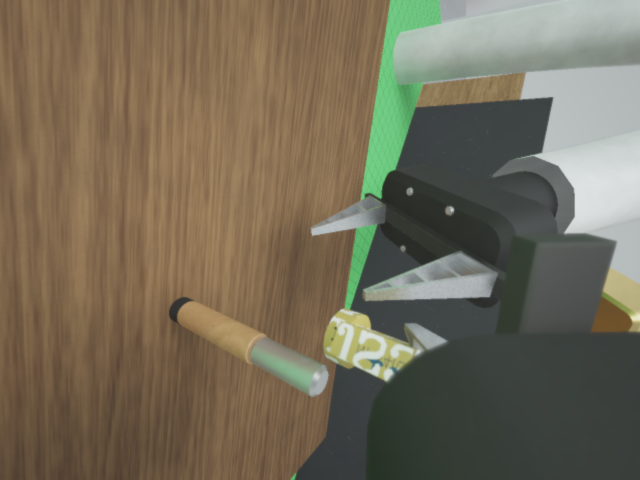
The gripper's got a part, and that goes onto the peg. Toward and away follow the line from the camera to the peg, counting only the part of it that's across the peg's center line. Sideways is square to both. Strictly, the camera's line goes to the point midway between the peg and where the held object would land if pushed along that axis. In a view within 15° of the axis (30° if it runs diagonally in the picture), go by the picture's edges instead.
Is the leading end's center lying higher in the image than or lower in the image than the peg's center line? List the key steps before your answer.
Leading end at [339, 333], peg at [322, 382]
Gap along the axis ≈ 3.5 mm
Pushed straight on, it lands at [332, 331]
Its miss has a component of 51.1 px up in the image
Scale that way ≈ 2.23 px/mm
Offset = 51.1 / 2.23 = 22.9 mm
Final answer: Higher
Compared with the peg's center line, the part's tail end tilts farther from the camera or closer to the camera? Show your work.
If it were straight, the part would be seen about 67° from end-on
It's seen about 61° from end-on
Its tail end leans 67 - 61 = 6° closer to the camera, so its leading end points farther from the camera
Final answer: Closer
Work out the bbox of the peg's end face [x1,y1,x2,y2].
[315, 370, 328, 394]
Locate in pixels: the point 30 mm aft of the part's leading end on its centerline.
[400, 359]
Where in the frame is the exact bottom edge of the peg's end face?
[317, 394]
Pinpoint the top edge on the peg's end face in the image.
[326, 370]
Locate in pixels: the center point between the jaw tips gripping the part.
[408, 352]
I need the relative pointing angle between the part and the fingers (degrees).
51 deg
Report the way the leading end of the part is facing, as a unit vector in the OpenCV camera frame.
[-0.78, -0.16, 0.61]
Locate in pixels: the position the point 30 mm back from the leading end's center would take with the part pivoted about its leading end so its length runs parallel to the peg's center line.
[402, 359]
